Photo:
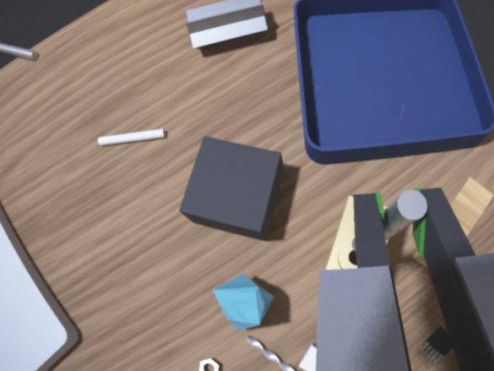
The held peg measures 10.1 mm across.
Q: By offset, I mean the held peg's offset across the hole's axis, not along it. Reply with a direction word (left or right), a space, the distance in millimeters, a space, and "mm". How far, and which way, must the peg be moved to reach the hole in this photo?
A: right 1.9 mm
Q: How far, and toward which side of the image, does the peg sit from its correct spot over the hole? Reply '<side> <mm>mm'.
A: left 1.9mm
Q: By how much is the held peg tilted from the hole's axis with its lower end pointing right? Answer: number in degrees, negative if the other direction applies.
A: -6
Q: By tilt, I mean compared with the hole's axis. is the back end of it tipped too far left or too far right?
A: right
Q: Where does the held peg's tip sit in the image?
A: (361, 243)
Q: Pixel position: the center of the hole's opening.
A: (356, 257)
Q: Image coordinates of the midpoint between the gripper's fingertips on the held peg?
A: (396, 213)
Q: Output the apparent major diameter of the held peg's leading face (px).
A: 20 px
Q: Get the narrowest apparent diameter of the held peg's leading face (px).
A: 20 px
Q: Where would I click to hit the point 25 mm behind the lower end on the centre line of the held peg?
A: (374, 234)
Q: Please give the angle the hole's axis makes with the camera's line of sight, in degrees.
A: 10°
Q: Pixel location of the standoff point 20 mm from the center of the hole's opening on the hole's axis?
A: (360, 252)
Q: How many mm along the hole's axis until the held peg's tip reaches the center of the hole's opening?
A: Can't tell exactly from nearly end-on: roughly 33 to 59 mm. A look from the side would settle it.
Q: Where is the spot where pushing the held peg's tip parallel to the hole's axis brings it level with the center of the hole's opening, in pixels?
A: (353, 255)
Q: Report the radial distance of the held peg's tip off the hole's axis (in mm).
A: 2.1 mm
